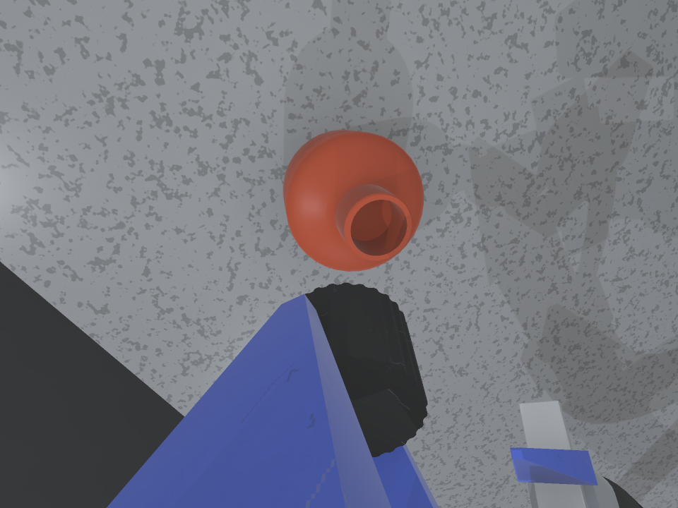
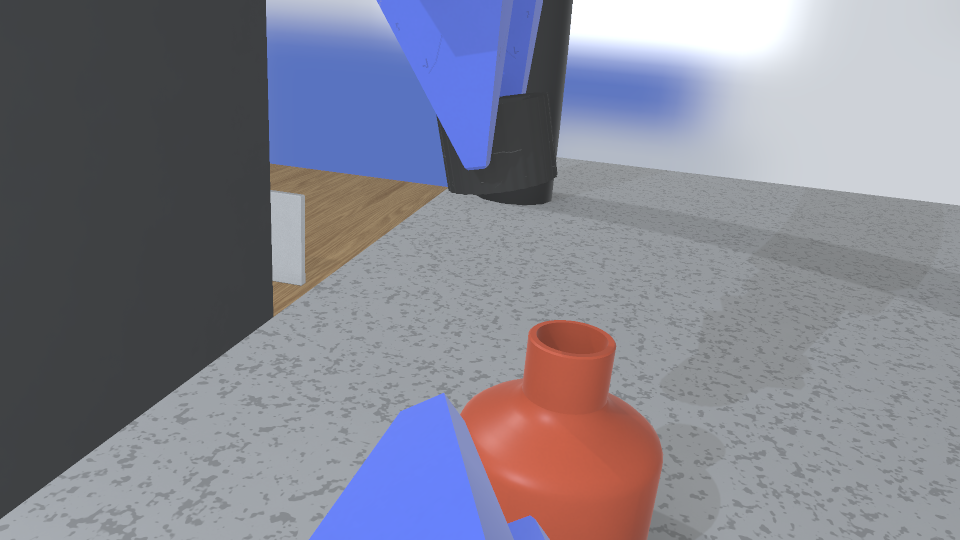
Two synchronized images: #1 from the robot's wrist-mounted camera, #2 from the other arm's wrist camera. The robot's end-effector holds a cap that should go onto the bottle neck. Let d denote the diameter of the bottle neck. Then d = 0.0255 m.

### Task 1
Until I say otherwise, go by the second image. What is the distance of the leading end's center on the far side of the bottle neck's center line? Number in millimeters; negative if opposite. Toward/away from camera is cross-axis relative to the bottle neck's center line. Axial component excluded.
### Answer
2.5
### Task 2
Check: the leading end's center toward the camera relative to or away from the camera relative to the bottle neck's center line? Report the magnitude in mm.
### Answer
Away, 2.5 mm
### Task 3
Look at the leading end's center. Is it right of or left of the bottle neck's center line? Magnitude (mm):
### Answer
Left, 24.6 mm
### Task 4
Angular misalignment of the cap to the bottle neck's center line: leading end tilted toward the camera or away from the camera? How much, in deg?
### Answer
0°
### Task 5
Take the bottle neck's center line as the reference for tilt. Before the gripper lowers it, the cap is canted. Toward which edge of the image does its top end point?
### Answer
Left
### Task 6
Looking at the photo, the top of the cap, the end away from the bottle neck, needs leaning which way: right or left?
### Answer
right
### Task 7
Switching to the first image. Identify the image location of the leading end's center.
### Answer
[345, 334]
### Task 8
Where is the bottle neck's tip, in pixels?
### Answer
[379, 228]
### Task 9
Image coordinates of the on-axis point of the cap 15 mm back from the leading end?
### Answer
[346, 384]
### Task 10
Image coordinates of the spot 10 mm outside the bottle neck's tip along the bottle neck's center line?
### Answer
[388, 237]
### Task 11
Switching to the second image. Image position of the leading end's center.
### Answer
[502, 181]
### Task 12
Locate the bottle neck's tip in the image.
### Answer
[572, 337]
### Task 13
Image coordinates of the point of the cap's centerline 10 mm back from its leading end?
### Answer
[497, 145]
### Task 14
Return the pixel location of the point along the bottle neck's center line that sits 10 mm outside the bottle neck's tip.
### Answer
[576, 305]
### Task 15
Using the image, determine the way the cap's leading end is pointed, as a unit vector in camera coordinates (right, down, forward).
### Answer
[0.14, 0.94, 0.30]
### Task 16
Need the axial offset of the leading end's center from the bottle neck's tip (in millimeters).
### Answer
42.9 mm
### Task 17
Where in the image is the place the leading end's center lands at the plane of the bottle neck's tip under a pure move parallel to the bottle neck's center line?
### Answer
[489, 323]
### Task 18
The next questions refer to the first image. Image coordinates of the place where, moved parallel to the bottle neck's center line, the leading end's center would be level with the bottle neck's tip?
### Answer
[320, 265]
